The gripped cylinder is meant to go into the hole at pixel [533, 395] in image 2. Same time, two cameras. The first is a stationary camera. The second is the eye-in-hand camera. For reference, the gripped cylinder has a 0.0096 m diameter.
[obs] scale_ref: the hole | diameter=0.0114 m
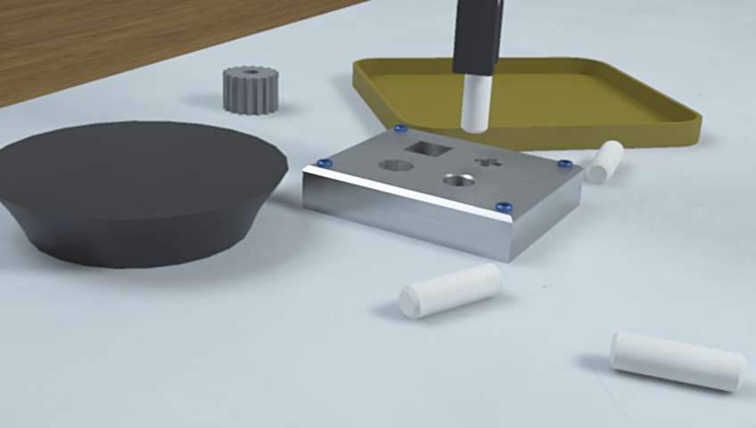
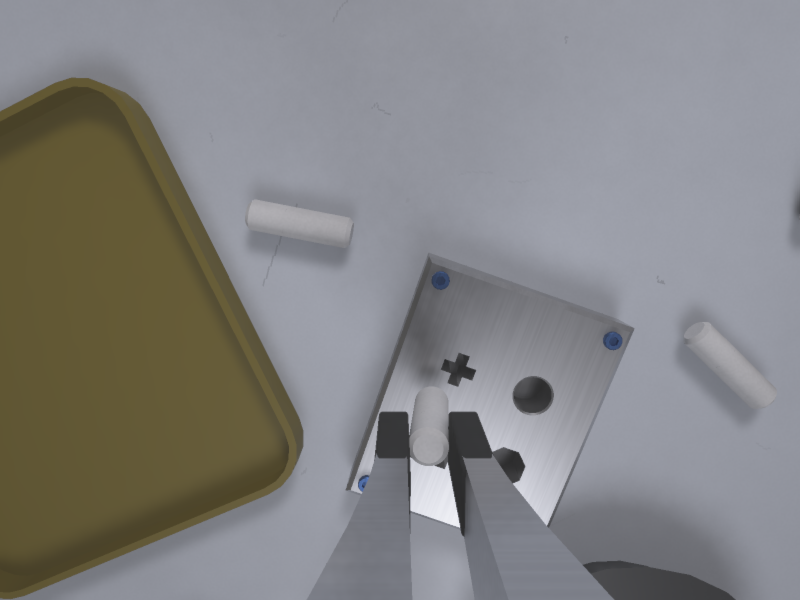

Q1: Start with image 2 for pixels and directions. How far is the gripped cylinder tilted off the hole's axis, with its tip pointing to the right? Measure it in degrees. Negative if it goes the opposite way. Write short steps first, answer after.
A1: Tip at (431, 401)
30 mm back along its center line: (428, 444)
If it were straight, that would be at (434, 444)
The difference has a component of 5.5 px to the left
At about 4.23 px/mm, that's 5.5 / 4.23 = 1.3 mm
Its tail end leans asin(1.3 / 30) = 2° that way, so its tip points to the right
Final answer: 2

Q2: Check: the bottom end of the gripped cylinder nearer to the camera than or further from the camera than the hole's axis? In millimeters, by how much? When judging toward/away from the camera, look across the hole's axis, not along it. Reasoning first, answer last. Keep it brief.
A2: Image 2: tip at (431, 401), hole at (533, 395)
Image 1: tip at (473, 130), hole at (458, 180)
Let g be the gap along the axis, d the offset away from image 2's camera, and s the offset to the right in image 2
s ≈ -28.8 mm
In image 2 it looks -12.6 mm out along the axis: 0.37 g + 0.91 d + 0.21 s = -12.6
In image 1 it looks 18.4 mm out along the axis: 0.94 g - 0.08 d - 0.32 s = 18.4
Solving: g = 8.9 mm, d = -10.8 mm
Final answer: 10.8 mm nearer

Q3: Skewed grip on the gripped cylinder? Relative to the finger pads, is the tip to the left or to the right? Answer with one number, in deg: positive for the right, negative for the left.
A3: 5
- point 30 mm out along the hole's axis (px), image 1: (465, 94)
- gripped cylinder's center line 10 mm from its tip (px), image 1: (476, 103)
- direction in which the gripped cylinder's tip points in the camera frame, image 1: [-0.05, 0.94, 0.33]
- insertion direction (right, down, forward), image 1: [-0.05, 0.93, 0.37]
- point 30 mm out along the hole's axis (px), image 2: (557, 435)
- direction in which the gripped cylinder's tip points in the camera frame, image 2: [0.08, -0.16, 0.98]
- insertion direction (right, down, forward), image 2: [0.04, -0.16, 0.99]
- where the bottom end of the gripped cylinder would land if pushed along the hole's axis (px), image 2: (431, 391)
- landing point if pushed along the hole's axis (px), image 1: (471, 153)
